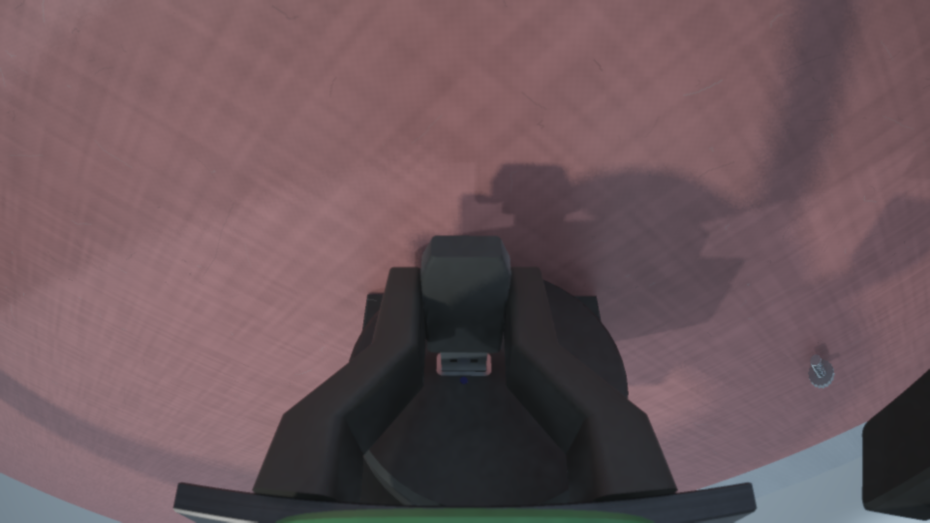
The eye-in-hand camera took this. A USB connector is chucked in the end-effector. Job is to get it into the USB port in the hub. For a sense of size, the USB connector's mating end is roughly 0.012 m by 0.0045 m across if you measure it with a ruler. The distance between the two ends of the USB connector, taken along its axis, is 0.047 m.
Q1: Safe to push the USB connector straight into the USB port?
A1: Yes. It's lined up and straight, so push it straight in.
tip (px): (463, 363)
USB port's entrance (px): (463, 364)
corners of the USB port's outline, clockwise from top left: (441, 356), (486, 356), (486, 371), (441, 371)
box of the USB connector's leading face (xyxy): [441, 356, 486, 371]
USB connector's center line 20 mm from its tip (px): (464, 323)
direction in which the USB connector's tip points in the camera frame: [-0.01, 0.65, 0.76]
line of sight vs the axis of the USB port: 29 degrees
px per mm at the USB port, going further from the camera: 3.2
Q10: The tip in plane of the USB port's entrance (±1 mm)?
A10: yes
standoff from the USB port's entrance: 0.2 mm
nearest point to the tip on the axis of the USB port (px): (463, 363)
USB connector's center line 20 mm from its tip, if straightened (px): (464, 323)
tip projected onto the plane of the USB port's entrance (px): (463, 364)
